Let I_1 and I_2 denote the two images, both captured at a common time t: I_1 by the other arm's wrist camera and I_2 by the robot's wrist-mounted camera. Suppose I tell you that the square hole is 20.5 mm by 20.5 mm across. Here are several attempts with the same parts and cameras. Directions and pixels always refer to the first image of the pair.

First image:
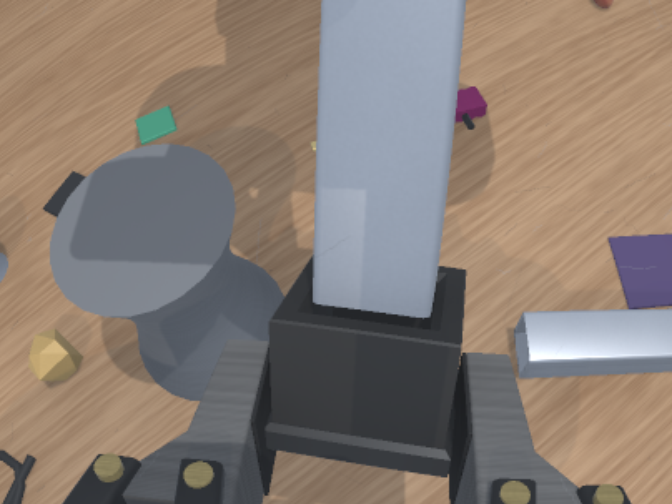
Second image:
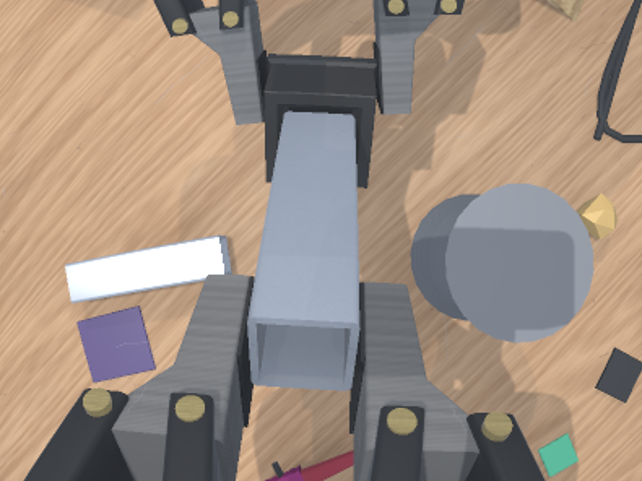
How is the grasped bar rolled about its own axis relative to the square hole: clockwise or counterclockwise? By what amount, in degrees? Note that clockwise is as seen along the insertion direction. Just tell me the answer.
0°
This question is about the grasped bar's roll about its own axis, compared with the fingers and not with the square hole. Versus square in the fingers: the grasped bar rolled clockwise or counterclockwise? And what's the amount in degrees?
0°
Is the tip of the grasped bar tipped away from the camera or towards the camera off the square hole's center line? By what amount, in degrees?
0°
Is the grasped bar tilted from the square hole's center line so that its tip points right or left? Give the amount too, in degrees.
0°
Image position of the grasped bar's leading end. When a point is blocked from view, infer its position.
[378, 286]

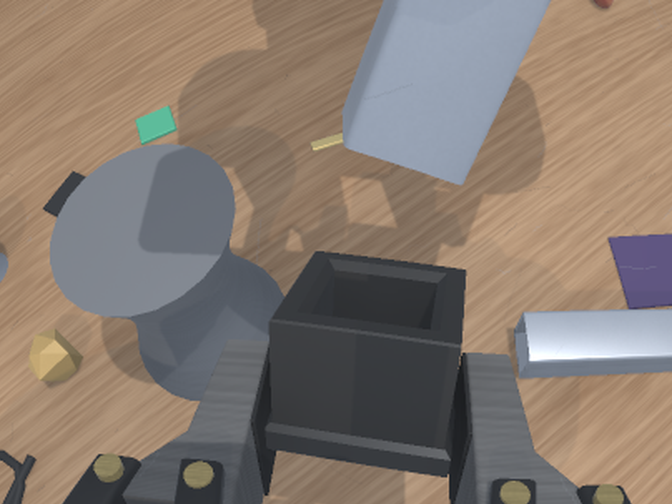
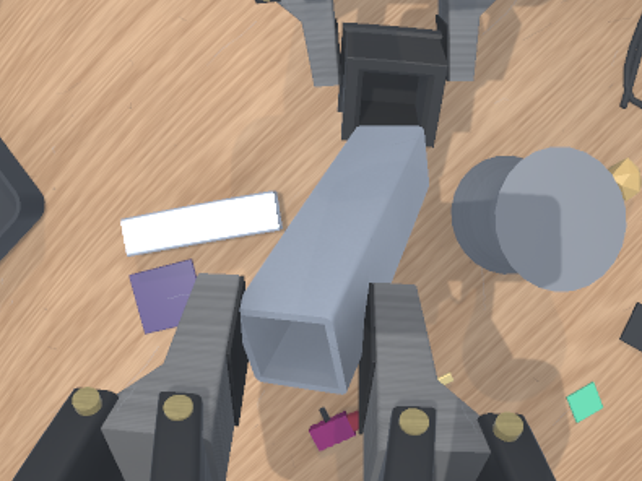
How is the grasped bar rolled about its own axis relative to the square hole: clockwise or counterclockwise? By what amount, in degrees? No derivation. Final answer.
Counterclockwise, 14°
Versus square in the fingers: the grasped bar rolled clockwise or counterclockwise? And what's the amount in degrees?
Counterclockwise, 13°
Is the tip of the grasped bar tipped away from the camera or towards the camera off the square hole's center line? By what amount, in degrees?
Away, 7°
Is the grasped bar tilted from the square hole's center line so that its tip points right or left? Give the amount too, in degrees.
Left, 17°
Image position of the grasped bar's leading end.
[399, 144]

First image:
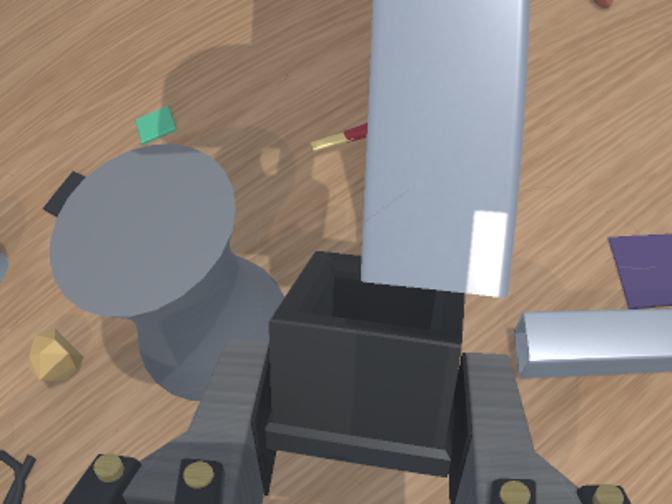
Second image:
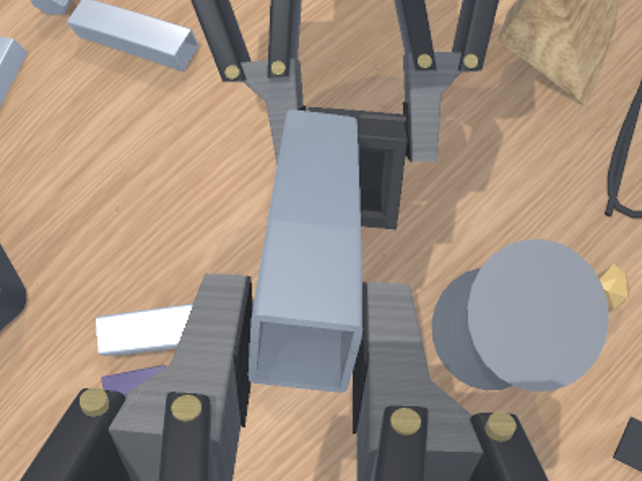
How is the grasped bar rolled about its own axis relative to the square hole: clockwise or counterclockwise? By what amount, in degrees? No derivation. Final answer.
Clockwise, 5°
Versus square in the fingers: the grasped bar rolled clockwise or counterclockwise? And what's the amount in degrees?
Clockwise, 5°
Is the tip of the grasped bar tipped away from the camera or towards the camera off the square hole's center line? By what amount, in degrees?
Towards, 12°
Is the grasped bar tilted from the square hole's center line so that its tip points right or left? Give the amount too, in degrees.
Right, 2°
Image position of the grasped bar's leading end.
[441, 275]

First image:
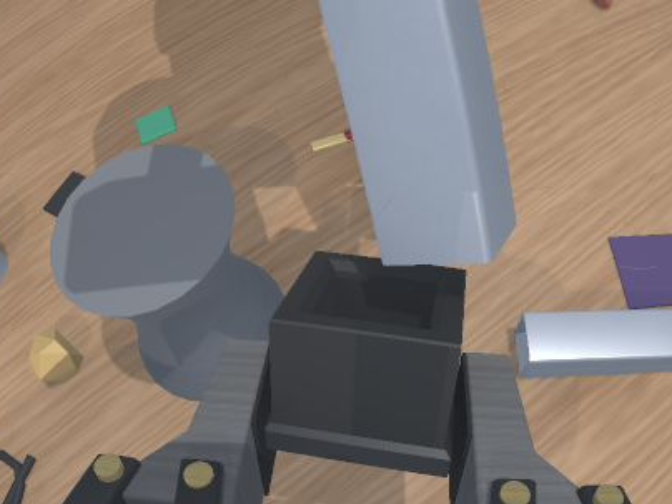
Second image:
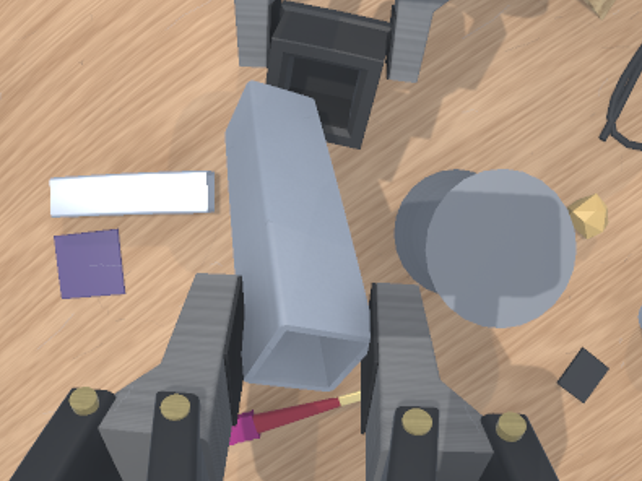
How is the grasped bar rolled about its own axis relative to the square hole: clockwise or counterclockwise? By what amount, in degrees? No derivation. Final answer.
Clockwise, 16°
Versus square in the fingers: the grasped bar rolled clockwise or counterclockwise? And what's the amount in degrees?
Clockwise, 24°
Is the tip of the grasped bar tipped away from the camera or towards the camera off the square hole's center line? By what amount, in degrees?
Towards, 1°
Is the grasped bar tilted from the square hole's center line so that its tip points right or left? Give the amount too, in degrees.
Right, 16°
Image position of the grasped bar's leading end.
[452, 242]

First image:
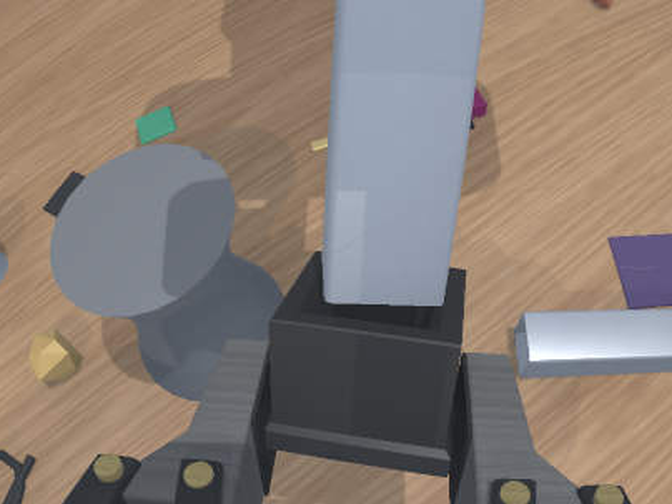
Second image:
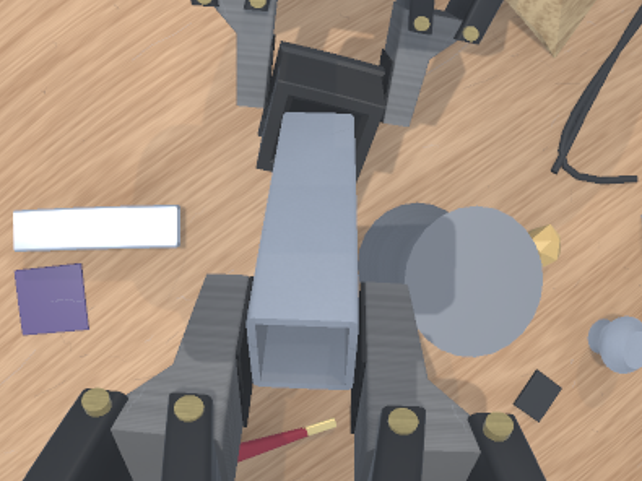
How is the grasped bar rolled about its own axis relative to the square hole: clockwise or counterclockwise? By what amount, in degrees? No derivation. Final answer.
Counterclockwise, 15°
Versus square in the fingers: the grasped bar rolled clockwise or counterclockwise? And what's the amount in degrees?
Counterclockwise, 2°
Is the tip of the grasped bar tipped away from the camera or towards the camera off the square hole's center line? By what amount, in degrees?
Away, 2°
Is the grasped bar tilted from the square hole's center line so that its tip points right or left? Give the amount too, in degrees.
Left, 1°
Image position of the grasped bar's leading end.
[379, 277]
